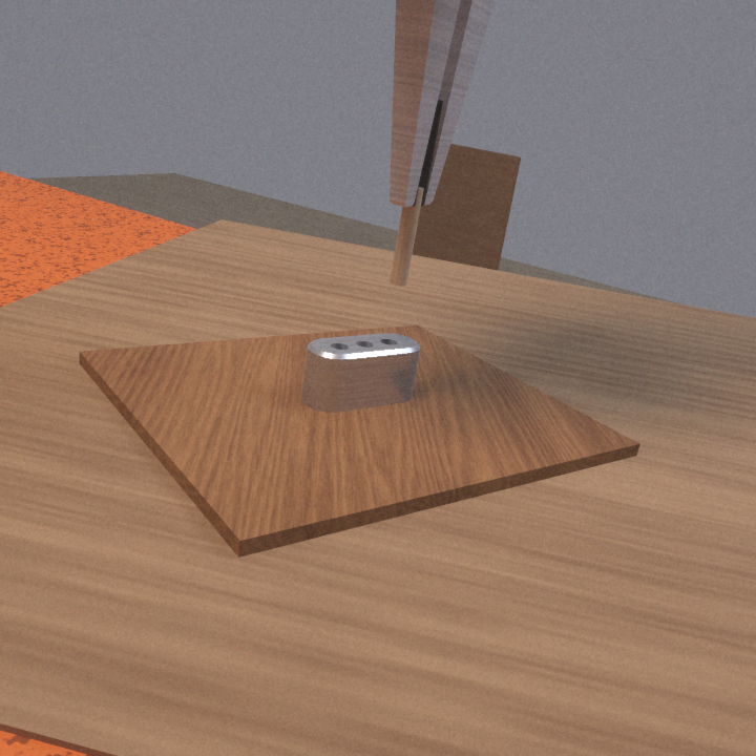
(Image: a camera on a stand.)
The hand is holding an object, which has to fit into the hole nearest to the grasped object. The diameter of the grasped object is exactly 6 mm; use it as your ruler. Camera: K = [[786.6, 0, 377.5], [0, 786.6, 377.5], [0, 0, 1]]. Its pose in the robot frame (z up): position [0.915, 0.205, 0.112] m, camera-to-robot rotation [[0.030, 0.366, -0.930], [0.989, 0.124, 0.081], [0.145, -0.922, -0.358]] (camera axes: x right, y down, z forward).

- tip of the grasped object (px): [397, 283]
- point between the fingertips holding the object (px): [411, 204]
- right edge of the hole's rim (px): [397, 343]
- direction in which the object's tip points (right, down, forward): [-0.16, 0.93, 0.33]
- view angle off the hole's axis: 72°
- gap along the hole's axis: 20.6 mm
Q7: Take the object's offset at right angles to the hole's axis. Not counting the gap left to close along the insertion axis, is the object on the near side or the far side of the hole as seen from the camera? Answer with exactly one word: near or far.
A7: far
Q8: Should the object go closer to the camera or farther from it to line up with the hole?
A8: Closer
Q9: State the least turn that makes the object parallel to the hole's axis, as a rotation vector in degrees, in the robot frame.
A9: [1, 2, 0]
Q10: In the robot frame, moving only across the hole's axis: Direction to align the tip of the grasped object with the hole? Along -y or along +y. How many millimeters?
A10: -y, 0.2 mm
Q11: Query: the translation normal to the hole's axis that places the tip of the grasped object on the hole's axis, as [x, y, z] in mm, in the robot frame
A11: [2.4, -0.2, 0.0]
